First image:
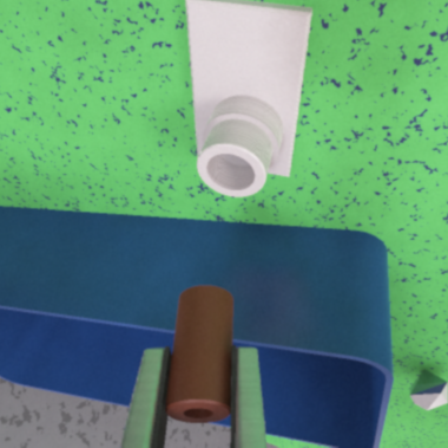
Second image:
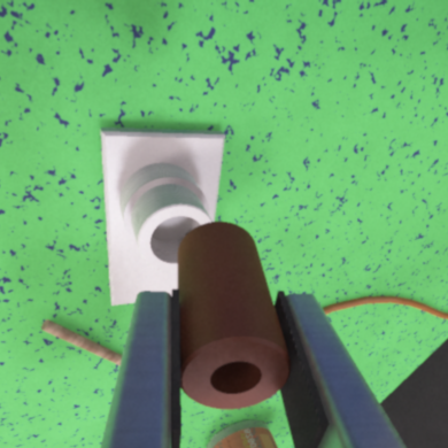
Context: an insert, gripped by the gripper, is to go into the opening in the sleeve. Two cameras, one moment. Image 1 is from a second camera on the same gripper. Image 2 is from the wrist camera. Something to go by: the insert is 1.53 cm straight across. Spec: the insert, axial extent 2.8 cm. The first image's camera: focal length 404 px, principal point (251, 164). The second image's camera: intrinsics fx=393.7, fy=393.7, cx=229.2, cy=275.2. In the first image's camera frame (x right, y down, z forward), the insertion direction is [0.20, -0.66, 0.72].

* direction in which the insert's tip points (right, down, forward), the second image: [-0.11, -0.62, 0.78]
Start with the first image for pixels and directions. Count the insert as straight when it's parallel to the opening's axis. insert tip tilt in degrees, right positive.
-12
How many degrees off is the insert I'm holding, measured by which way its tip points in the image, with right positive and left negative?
-12°
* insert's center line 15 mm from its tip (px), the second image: (225, 310)
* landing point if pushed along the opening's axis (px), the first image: (234, 210)
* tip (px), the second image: (217, 256)
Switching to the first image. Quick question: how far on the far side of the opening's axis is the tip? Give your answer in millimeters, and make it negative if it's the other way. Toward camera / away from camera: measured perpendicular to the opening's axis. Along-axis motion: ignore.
17
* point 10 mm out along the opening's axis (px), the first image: (222, 195)
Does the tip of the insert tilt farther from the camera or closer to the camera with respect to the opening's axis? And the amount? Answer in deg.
4° farther
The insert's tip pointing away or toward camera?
away
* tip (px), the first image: (206, 299)
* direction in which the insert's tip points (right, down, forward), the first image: [-0.02, -0.67, 0.74]
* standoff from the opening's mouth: 34 mm
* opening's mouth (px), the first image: (230, 172)
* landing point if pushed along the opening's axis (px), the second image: (176, 181)
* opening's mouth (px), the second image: (178, 240)
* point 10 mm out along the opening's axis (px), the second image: (186, 260)
